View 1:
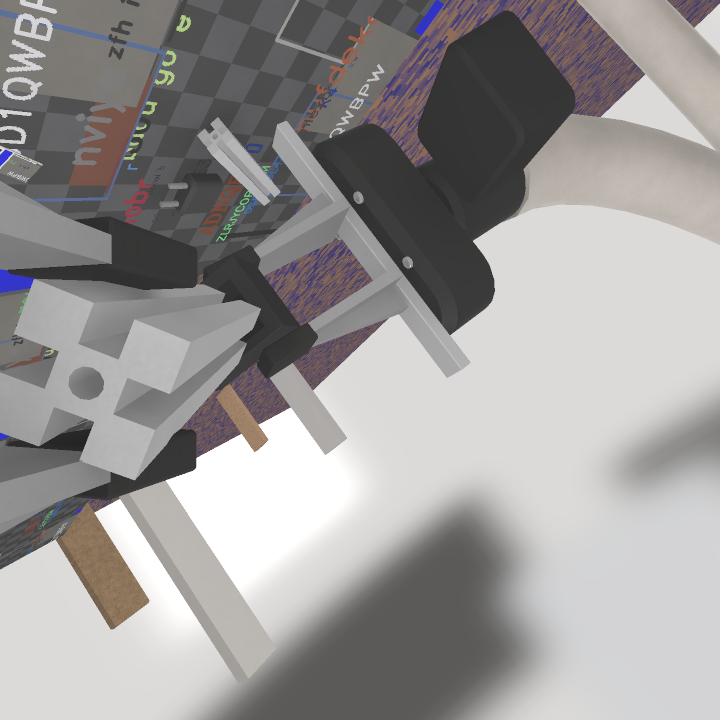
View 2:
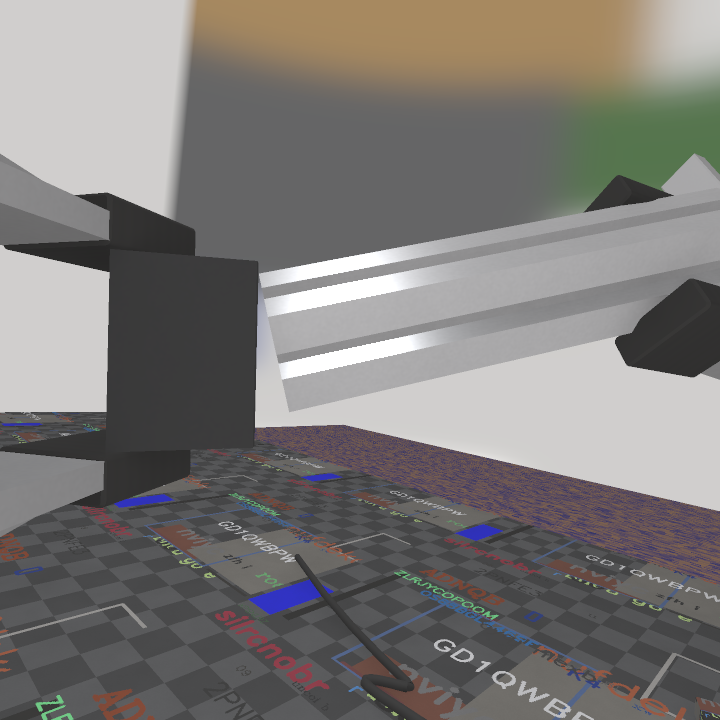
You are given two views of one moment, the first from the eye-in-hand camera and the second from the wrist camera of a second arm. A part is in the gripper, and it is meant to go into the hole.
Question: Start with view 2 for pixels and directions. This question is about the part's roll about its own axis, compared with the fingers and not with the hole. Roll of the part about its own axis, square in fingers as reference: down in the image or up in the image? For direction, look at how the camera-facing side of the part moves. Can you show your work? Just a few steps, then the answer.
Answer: Across its tip, its midline runs from [262, 293] to [283, 383]
Square in the fingers, that would run from [265, 305] to [280, 370]
So it's rolled about 23° up in the image
So: up
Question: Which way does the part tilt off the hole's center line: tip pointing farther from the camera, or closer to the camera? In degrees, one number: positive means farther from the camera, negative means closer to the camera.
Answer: +9
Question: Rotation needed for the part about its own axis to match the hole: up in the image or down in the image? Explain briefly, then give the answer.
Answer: Across its tip, its midline runs from [262, 293] to [283, 383]
Matched to the hole, that would run from [262, 289] to [284, 391]
So it's rolled about 29° down in the image
So: up
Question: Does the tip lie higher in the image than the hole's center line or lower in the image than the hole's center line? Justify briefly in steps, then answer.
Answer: Tip at [273, 340], hole at [247, 349]
Gap along the axis ≈ 4.9 mm
Pushed straight in, it lands at [247, 339]
Its miss has a component of 9.5 px up in the image
Scale that way ≈ 5.3 px/mm
Offset = 9.5 / 5.3 = 1.8 mm
So: higher
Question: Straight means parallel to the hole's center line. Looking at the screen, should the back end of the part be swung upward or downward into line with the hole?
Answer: downward
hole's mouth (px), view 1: [224, 320]
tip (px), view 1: [221, 324]
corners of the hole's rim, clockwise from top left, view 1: [185, 315], [229, 278], [264, 326], [219, 362]
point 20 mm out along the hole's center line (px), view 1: [196, 318]
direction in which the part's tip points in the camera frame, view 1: [-0.11, -0.14, 0.98]
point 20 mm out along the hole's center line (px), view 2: [348, 352]
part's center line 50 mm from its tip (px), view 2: [513, 290]
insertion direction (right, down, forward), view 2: [-0.95, -0.02, -0.31]
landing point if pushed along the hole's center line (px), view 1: [227, 324]
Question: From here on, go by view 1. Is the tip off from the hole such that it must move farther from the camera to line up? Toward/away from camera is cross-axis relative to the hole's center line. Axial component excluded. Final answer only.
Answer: yes
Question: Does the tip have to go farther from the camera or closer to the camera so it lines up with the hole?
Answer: farther
